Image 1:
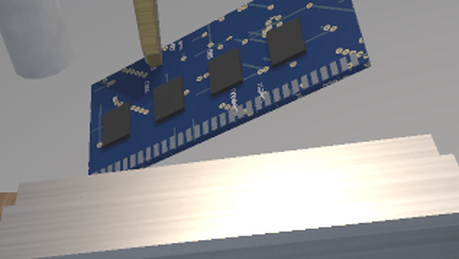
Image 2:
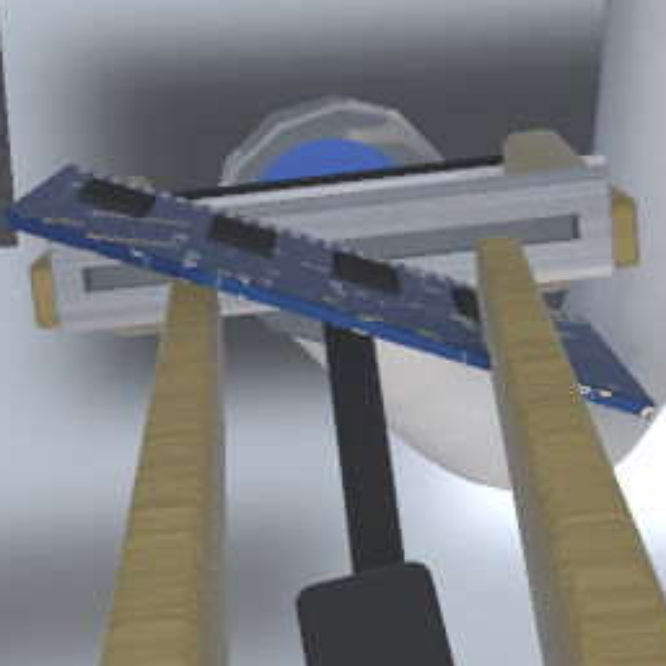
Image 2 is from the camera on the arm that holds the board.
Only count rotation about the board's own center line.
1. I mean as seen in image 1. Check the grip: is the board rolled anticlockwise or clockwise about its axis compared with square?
anticlockwise
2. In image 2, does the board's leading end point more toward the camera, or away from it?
away
